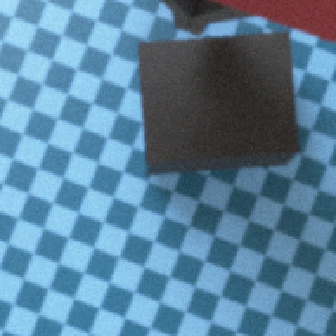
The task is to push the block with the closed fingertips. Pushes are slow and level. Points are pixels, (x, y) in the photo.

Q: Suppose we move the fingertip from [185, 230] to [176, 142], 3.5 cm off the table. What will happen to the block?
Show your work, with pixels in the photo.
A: In the photo, it goes mostly up.
The center of mass is at [215, 106]. Projected to the push's height, it's at [216, 101].
The push's line passes left of the center of mass.
Pushing up, left of the center of mass, turns it clockwise.
Answer: It slides, and turns clockwise by about 20° (seen from above).
